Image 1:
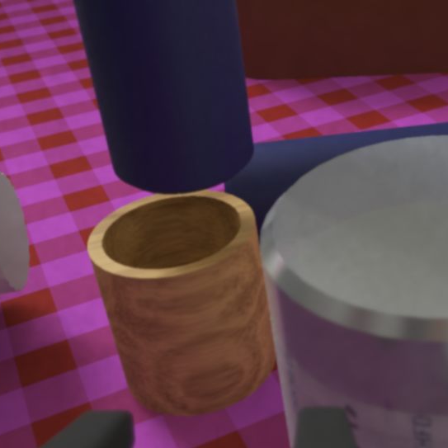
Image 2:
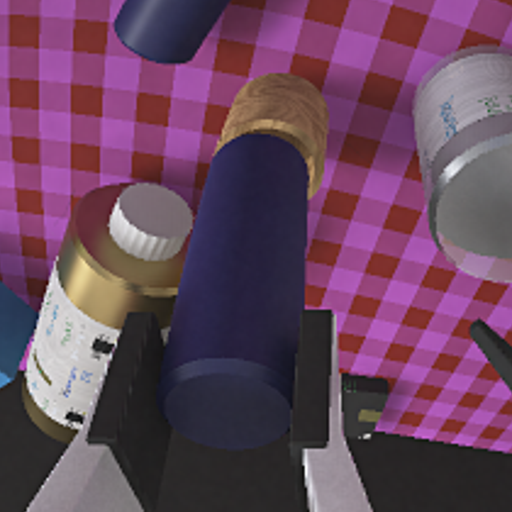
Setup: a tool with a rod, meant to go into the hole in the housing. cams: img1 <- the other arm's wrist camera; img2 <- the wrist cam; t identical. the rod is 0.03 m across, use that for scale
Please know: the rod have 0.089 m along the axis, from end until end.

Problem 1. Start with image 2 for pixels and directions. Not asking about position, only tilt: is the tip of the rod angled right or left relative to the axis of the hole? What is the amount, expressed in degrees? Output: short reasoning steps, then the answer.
Tip at x=259, y=173
50 mm back along its center line: x=243, y=283
If it were straight, that would be at x=235, y=283
The difference has a component of 8.0 px right
At about 4.12 px/mm, that's 8.0 / 4.12 = 1.9 mm
Its rear end leans asin(1.9 / 50) = 2° that way, so its tip points left
=> 2° left
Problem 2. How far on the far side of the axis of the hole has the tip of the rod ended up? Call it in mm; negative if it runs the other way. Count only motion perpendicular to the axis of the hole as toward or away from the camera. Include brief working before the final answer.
Image 2: tip at x=259, y=173, hole at x=267, y=168
Image 1: tip at x=185, y=163, hole at x=172, y=229
Let g be the gap along the axis, d the offset away from image 2's camera, and s the offset to the right in image 2
s ≈ -2.3 mm
In image 2 it looks 1.9 mm out along the axis: 0.53 g + 0.85 d + 0.01 s = 1.9
In image 1 it looks 13.5 mm out along the axis: 0.86 g - 0.09 d - 0.49 s = 13.5
Solving: g = 13.7 mm, d = -6.3 mm
=> -6.3
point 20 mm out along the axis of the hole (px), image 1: x=154, y=148
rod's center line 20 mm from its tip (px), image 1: x=170, y=76
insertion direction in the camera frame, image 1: [0.06, 0.84, 0.54]
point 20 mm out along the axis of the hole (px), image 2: x=260, y=203
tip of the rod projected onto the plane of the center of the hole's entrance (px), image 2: x=264, y=151
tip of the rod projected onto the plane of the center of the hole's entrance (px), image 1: x=196, y=217
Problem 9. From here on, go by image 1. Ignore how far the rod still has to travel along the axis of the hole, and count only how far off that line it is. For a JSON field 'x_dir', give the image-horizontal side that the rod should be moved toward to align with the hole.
left
